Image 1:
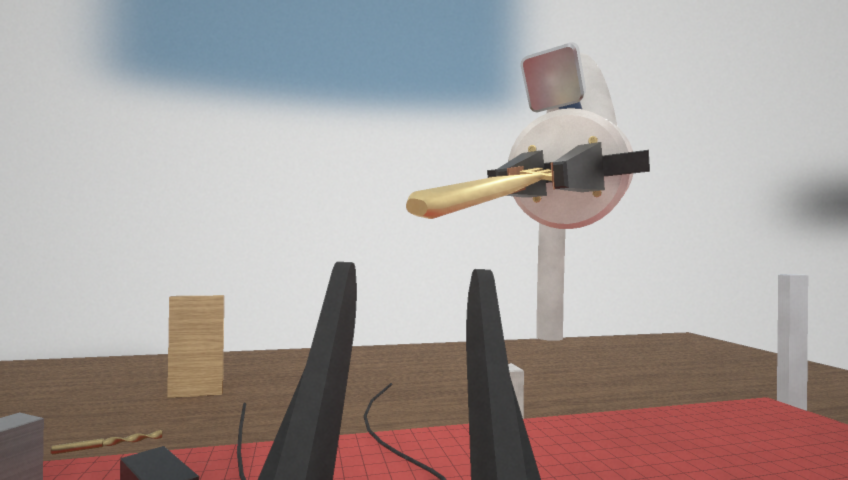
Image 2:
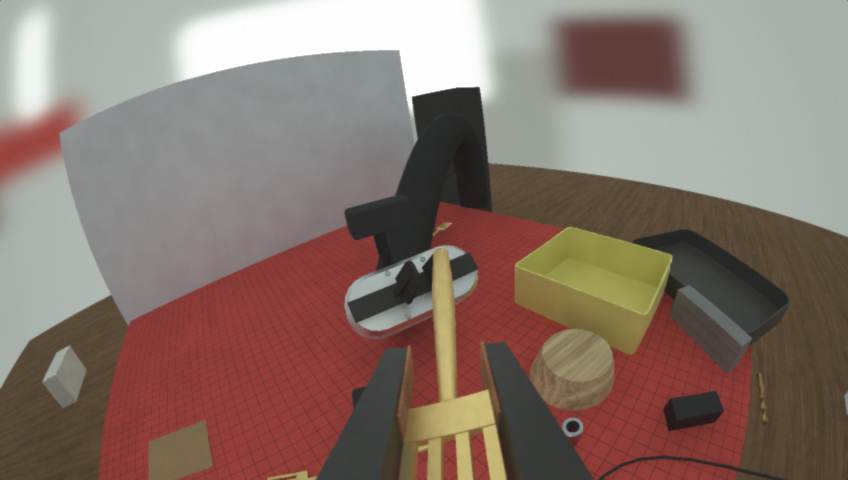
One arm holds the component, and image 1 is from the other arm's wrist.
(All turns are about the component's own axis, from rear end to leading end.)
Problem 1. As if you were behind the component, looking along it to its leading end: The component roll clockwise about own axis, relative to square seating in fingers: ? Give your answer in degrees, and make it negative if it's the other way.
-16
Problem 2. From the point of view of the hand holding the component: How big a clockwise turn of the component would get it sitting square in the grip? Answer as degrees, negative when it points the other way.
16
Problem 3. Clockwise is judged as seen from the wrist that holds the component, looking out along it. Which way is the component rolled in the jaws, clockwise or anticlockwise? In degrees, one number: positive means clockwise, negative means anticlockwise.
-16
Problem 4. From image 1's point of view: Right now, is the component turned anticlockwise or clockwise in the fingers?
Clockwise
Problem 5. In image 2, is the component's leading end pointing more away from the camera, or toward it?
Away
